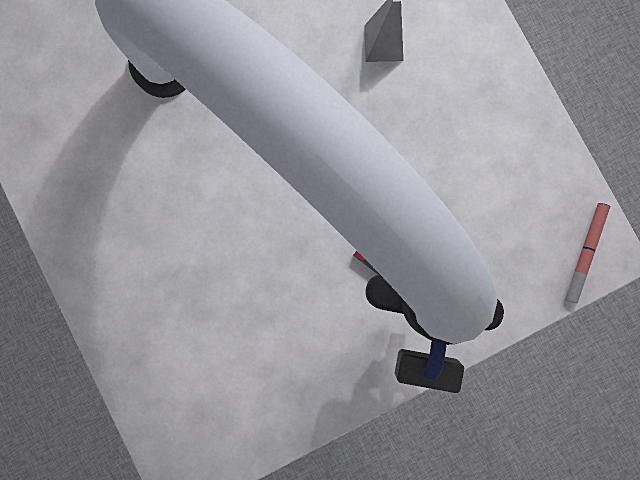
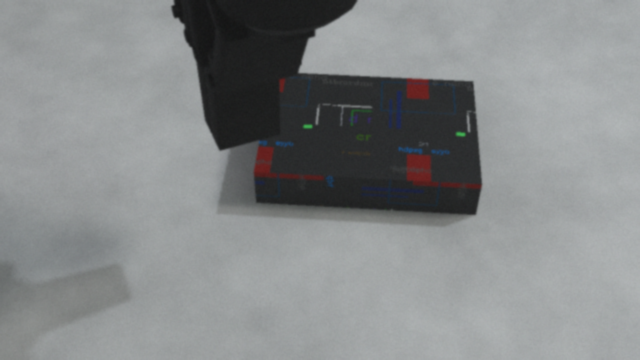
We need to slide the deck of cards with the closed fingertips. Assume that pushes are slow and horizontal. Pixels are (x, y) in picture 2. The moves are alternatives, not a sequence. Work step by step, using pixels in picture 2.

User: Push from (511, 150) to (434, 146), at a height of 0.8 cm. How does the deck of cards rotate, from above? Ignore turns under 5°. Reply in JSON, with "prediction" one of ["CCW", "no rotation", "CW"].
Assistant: Center of mass: (368, 139)
The line of the push goes through the center of mass.
That leaves almost no lever to turn it.
Answer: {"prediction": "no rotation"}

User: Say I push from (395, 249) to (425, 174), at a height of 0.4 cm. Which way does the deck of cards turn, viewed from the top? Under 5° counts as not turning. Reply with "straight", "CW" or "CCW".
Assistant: Center of mass: (368, 139)
Looking along the push, its line passes 2.9 cm right of the center of mass.
Pushing on the right turns it counterclockwise.
Answer: CCW

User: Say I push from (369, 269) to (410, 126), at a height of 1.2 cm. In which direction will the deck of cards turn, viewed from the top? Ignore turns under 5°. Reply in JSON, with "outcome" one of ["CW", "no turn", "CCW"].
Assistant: Center of mass: (368, 139)
Looking along the push, its line passes 1.7 cm right of the center of mass.
Pushing on the right turns it counterclockwise.
Answer: {"outcome": "CCW"}

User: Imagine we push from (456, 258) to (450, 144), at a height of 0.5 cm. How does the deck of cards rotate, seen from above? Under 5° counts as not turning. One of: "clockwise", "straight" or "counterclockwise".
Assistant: Center of mass: (368, 139)
Looking along the push, its line passes 3.8 cm right of the center of mass.
Pushing on the right turns it counterclockwise.
Answer: counterclockwise

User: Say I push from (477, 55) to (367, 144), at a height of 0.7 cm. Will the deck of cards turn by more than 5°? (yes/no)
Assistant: Center of mass: (368, 139)
The line of the push goes through the center of mass.
The fingertip meets that side 37° from head-on, so it slides along it, and the force ends up left of the center of mass.
That turns it clockwise.
Answer: yes
